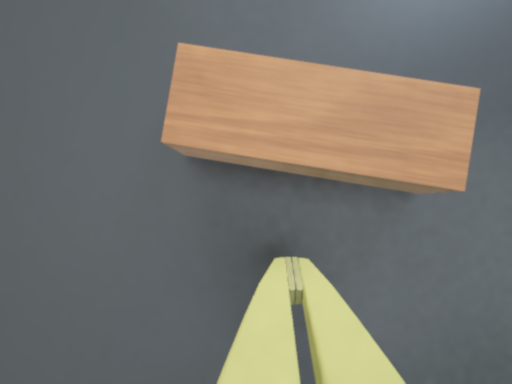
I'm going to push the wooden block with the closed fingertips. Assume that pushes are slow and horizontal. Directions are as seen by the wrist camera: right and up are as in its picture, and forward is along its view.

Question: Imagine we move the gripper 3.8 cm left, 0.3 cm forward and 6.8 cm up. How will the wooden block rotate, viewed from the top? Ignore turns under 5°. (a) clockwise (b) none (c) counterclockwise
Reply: a

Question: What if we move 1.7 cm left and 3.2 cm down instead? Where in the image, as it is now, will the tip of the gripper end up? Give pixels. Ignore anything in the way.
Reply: (245, 348)

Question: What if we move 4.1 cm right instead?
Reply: (398, 263)
